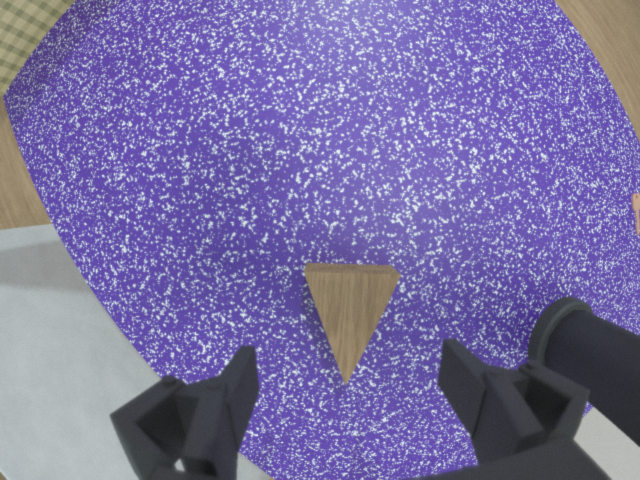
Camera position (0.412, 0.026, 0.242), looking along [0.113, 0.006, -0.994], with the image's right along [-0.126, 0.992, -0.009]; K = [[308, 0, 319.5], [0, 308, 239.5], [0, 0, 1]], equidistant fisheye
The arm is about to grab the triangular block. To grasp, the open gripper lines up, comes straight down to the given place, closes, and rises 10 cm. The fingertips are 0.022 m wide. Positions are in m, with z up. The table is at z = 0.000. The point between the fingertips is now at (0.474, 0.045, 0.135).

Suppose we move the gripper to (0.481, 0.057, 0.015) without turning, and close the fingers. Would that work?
Yes

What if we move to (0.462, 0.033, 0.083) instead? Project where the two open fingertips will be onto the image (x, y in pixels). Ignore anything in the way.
(256, 299) and (391, 297)

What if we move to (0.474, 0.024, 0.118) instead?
(219, 343) and (384, 343)
